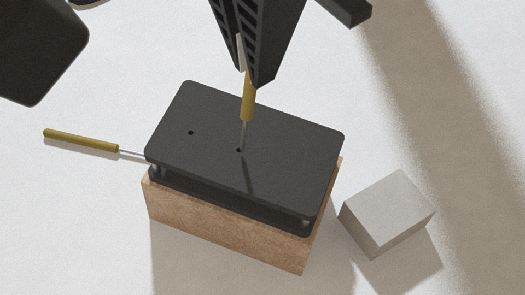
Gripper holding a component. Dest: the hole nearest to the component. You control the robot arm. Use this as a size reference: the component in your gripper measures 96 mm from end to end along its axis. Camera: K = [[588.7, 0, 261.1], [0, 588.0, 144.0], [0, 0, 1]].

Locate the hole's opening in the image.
[239, 150]
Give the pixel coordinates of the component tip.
[241, 152]
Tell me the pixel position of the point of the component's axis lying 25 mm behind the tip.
[244, 128]
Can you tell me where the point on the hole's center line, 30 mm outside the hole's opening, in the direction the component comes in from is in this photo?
[240, 122]
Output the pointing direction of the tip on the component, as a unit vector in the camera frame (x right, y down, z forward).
[-0.10, 0.54, 0.84]
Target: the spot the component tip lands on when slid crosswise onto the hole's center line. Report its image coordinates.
[239, 148]
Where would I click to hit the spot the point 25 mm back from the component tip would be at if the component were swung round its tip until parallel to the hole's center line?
[242, 129]
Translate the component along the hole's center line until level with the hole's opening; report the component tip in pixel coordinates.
[241, 153]
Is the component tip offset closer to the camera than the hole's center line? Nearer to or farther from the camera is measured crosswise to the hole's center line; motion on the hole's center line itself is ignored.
yes
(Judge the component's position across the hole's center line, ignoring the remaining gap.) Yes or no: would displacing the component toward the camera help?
No
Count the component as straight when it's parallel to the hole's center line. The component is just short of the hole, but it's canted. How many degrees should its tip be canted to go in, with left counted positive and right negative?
-2°
